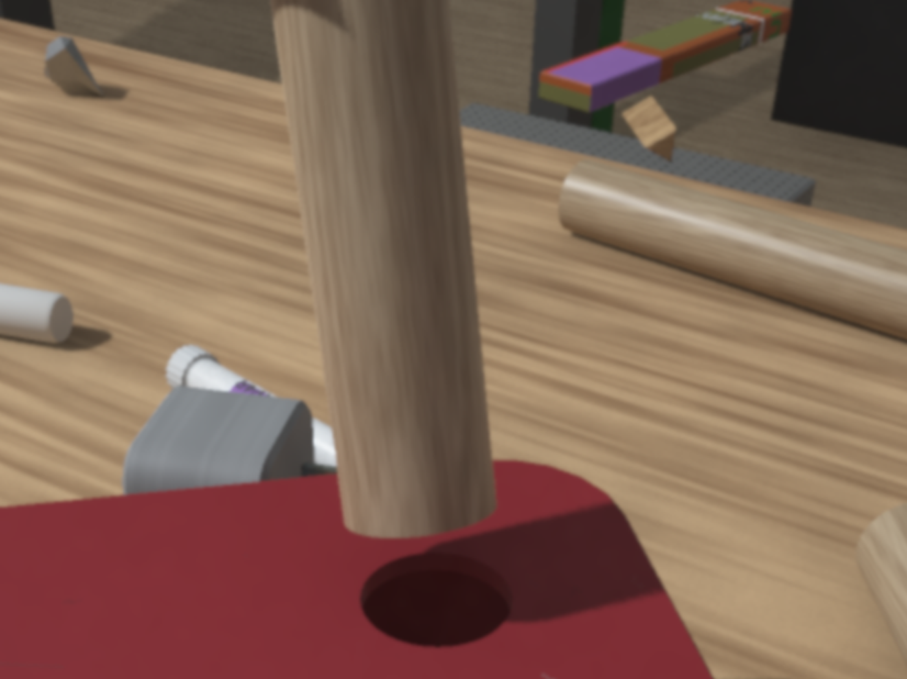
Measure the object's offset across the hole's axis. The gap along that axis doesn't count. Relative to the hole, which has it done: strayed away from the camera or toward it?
away

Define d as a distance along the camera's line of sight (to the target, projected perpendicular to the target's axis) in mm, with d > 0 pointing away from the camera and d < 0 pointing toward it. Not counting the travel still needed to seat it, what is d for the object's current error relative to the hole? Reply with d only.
3.7

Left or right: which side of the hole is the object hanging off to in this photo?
left

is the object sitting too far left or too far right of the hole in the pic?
too far left

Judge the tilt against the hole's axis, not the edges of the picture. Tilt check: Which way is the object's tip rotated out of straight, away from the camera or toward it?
The tip is rotated 18° toward the camera.

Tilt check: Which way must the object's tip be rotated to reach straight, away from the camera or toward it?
The tip must be rotated 18° away from the camera.

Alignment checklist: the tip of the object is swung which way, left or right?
right
